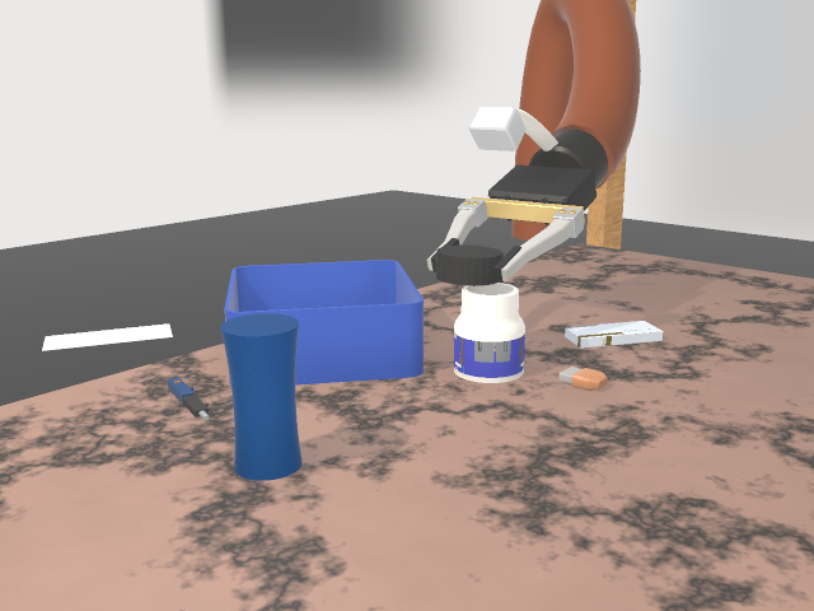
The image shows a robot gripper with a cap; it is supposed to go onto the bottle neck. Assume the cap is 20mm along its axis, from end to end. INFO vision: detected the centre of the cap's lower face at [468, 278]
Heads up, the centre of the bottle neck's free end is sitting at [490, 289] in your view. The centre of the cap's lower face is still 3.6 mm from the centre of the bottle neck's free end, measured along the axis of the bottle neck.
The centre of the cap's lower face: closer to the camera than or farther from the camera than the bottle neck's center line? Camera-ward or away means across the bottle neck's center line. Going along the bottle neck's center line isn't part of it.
Farther
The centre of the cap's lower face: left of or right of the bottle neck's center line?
Left
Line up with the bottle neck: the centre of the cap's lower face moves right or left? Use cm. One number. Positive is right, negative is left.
1.60
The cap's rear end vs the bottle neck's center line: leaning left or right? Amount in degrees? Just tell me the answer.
Right, 2°
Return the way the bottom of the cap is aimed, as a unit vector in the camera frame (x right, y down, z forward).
[-0.03, 0.96, 0.26]
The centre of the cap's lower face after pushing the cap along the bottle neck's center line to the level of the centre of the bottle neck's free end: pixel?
[468, 282]
